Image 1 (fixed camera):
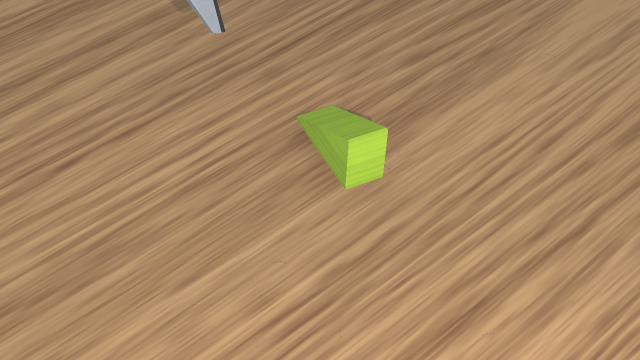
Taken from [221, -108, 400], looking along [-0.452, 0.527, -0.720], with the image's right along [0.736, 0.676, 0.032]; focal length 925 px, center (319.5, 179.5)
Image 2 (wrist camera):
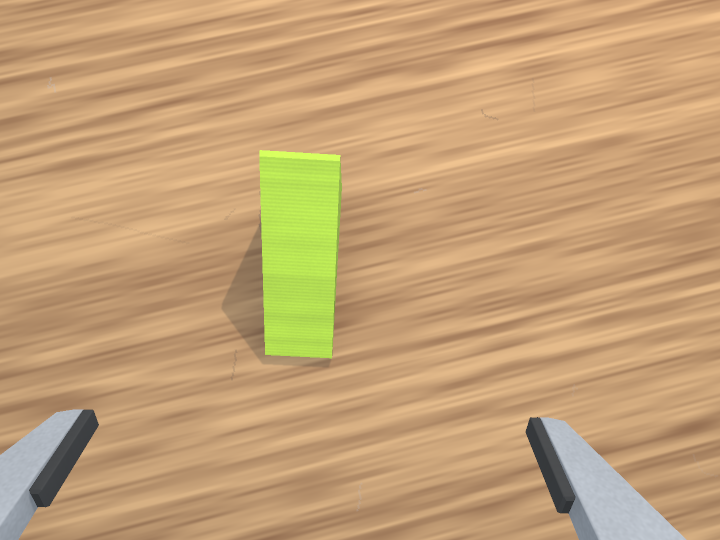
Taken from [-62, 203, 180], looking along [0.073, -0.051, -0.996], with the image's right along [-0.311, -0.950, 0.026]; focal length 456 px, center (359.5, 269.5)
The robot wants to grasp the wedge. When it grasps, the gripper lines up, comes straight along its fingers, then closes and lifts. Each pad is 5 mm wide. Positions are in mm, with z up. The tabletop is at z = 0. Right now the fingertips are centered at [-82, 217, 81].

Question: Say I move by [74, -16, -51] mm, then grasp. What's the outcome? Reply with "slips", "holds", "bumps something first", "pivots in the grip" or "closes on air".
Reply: holds
